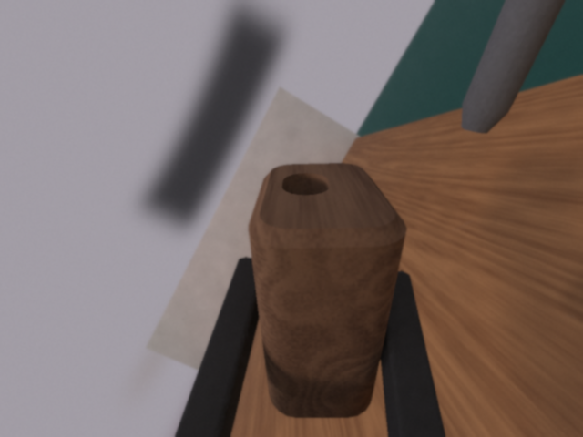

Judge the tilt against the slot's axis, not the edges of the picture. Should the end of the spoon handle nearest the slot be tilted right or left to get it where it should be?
right
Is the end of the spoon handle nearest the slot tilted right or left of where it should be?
left
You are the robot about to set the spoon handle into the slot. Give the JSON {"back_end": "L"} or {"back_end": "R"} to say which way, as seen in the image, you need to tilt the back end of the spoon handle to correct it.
{"back_end": "L"}
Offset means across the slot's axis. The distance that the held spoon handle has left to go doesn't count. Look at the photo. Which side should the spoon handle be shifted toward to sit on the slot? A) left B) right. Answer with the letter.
A
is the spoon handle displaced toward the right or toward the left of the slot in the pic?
toward the right
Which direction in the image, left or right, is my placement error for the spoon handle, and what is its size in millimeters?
Right, 32.3 mm
